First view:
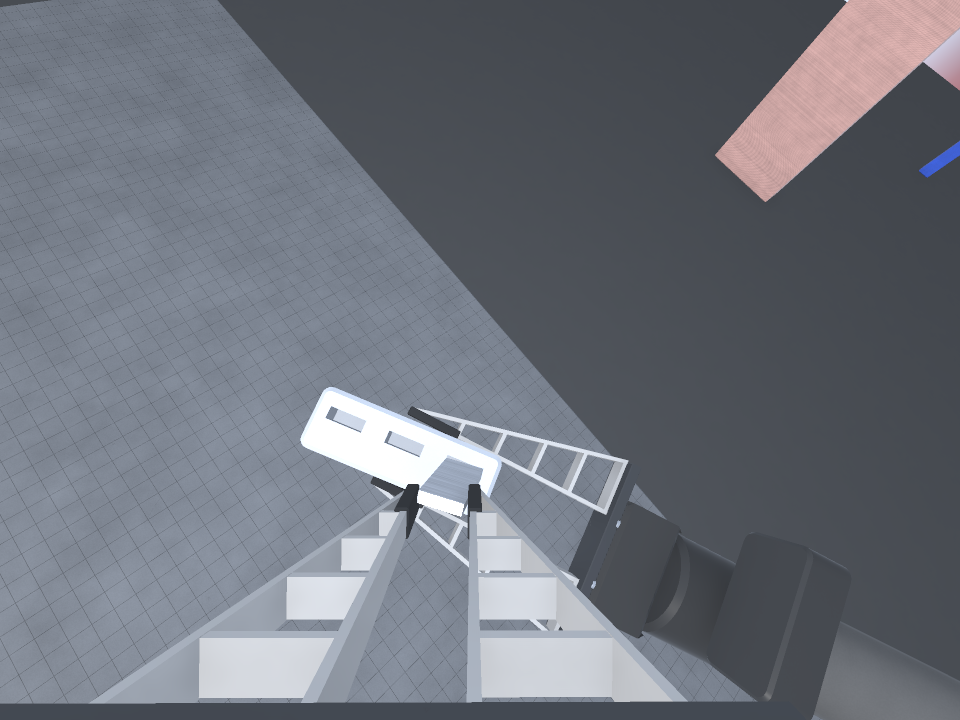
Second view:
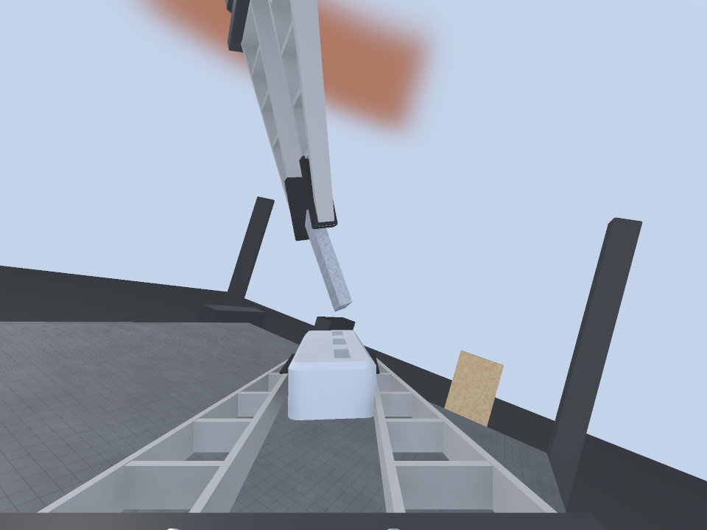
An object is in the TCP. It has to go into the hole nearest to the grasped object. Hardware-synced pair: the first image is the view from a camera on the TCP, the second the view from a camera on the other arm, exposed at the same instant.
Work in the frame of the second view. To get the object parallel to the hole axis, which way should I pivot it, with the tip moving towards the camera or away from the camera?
away
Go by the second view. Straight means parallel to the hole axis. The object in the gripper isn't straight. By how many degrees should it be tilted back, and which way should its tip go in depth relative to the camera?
7.8°, tip away from the camera
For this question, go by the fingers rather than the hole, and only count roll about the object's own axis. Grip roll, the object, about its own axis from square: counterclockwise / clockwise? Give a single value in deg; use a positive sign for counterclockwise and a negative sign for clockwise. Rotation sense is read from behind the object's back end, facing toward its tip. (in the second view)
-13.2
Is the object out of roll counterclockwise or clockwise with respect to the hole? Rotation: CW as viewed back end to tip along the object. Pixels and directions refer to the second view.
counterclockwise
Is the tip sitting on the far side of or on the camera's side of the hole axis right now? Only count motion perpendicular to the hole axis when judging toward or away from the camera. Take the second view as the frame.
far side
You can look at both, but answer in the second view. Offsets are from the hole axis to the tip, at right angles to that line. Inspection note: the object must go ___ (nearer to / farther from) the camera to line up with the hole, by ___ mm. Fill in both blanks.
Nearer to, 1 mm
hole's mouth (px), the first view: (462, 468)
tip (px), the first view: (463, 468)
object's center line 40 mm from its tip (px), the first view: (442, 499)
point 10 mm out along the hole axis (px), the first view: (463, 469)
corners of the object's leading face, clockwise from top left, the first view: (446, 457), (483, 468), (480, 479), (443, 468)
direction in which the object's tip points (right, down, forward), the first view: [0.17, -0.07, 0.98]
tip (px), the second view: (343, 307)
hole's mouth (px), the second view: (341, 353)
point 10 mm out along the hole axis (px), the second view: (341, 329)
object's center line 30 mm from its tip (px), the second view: (320, 244)
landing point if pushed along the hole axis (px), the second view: (343, 352)
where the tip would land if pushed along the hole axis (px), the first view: (461, 466)
